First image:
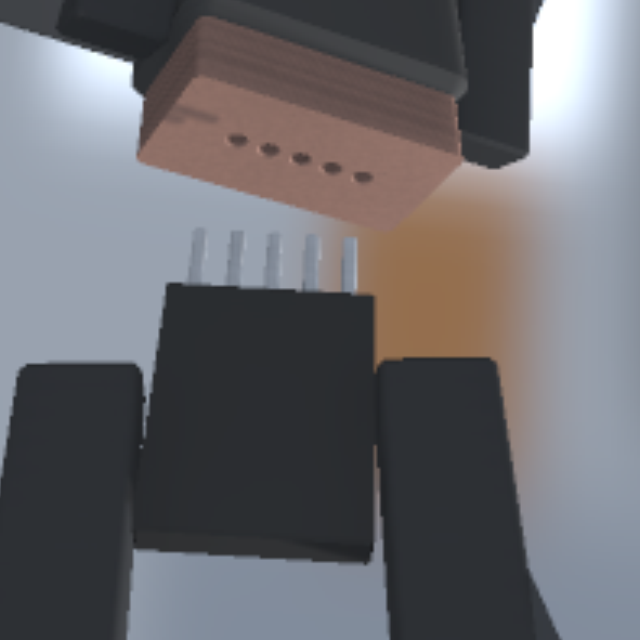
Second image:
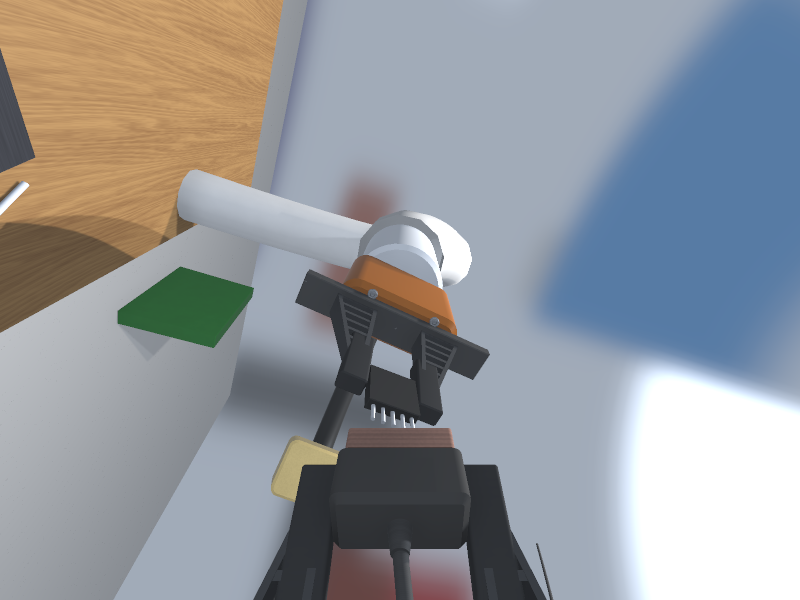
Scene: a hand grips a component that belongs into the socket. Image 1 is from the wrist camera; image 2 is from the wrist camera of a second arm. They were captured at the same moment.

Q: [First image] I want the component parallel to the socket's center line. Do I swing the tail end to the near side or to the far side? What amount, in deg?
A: Far side, 0.6°

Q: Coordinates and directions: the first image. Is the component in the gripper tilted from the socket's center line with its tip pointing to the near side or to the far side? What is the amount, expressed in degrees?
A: Far side, 0.6°

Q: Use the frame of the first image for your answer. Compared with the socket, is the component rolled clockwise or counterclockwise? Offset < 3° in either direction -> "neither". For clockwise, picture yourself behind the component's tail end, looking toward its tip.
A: Counterclockwise

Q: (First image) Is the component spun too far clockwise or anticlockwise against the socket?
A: anticlockwise

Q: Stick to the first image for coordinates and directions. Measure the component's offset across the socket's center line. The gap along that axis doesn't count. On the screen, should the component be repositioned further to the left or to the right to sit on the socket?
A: It should be repositioned further to the right.

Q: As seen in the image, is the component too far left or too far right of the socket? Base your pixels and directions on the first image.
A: Too far left

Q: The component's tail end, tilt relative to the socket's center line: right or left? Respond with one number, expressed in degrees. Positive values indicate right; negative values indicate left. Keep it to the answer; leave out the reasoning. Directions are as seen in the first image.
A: -3.0

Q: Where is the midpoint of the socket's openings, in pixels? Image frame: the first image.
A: (300, 159)

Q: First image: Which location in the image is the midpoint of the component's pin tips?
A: (275, 236)

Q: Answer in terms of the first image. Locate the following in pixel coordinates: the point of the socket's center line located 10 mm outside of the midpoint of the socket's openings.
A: (300, 252)

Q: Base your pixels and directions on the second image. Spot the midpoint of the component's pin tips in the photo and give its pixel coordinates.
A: (393, 426)

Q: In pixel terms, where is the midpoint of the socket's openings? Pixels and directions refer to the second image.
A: (399, 448)

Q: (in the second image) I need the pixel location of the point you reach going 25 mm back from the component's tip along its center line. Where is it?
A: (391, 378)

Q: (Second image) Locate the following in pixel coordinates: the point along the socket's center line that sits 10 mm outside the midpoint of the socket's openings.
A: (399, 424)

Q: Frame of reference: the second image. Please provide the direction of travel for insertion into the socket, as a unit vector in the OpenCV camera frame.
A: [0.00, 0.38, -0.93]

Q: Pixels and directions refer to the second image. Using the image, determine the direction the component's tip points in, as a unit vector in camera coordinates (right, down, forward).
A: [0.05, 0.39, -0.92]

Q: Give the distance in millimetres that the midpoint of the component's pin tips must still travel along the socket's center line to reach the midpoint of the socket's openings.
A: 8 mm

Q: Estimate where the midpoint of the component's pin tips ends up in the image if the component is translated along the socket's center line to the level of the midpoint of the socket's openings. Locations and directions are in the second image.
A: (392, 446)

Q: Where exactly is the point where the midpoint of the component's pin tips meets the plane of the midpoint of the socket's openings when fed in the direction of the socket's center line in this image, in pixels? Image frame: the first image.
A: (276, 159)
